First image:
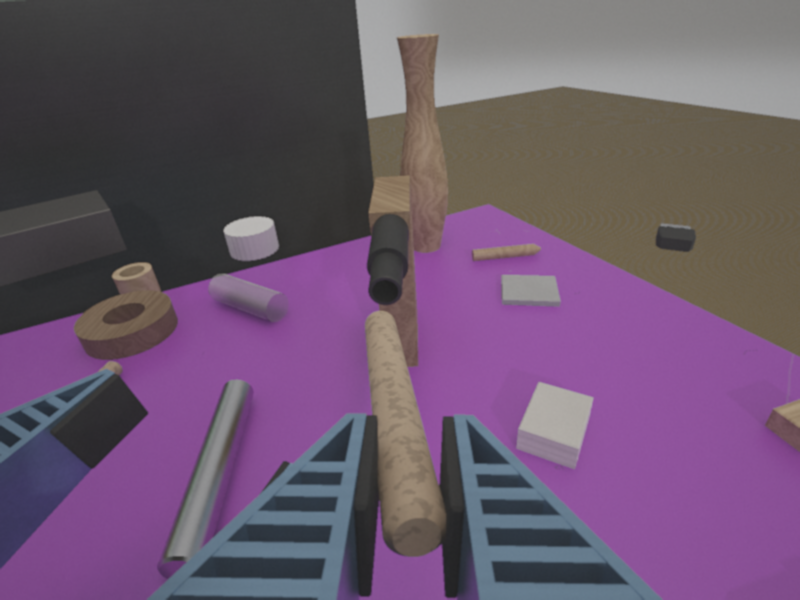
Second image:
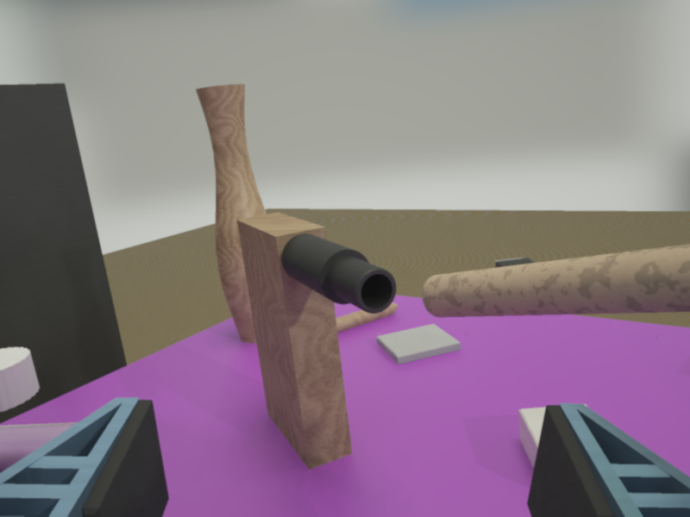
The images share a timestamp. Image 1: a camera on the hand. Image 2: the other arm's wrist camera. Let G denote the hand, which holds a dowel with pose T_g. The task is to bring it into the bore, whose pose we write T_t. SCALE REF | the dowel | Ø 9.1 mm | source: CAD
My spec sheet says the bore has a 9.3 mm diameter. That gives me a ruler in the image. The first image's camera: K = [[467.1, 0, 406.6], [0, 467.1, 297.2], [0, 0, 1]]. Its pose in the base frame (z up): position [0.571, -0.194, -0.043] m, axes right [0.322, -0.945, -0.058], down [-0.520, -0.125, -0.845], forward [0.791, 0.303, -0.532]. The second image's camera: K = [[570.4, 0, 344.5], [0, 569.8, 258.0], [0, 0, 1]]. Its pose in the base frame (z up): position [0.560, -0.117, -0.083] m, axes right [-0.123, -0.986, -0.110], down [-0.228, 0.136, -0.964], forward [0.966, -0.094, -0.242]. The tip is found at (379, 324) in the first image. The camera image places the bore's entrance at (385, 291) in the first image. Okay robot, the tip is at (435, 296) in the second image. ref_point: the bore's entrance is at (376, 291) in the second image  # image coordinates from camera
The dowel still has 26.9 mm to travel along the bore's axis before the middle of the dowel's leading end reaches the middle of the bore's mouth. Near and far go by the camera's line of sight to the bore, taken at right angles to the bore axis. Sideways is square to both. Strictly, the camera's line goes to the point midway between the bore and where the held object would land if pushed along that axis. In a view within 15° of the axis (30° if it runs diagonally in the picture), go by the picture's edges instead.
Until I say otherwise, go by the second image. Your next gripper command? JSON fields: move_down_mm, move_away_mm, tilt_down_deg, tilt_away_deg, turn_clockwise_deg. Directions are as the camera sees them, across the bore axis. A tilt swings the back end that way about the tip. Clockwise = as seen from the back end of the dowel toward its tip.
{"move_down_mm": 4.4, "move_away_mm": 2.8, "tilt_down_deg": 17, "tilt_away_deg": 1, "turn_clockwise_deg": 0}
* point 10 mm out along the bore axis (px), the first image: (383, 307)
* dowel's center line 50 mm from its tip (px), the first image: (395, 413)
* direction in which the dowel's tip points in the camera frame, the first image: [-0.12, -0.29, 0.95]
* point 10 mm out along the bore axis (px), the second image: (396, 300)
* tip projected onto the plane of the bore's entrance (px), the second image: (375, 272)
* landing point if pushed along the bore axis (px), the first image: (384, 278)
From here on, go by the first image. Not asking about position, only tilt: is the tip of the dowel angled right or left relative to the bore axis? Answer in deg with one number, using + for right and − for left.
-5
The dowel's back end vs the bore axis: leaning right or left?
right
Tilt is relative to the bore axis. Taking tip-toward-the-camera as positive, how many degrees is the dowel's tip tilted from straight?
-16 degrees
